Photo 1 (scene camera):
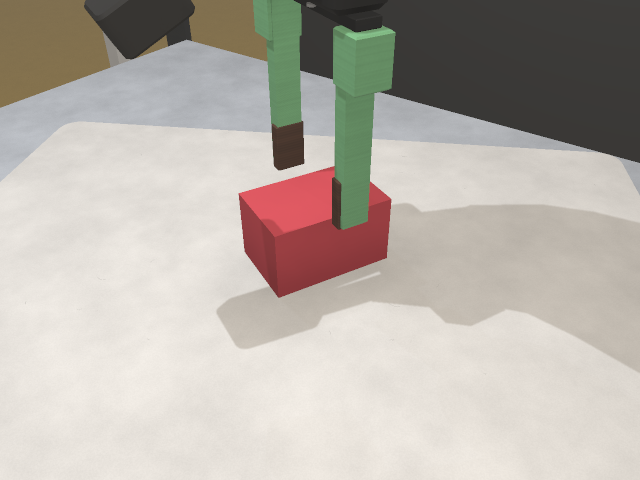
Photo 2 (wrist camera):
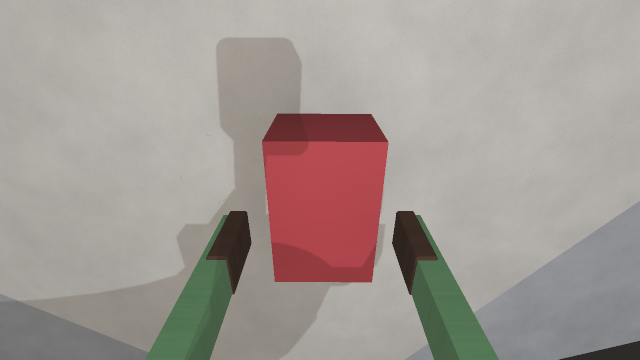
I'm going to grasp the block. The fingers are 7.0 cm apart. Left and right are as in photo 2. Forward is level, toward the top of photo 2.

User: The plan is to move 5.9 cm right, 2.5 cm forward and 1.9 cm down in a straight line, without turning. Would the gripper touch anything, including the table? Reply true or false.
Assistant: true
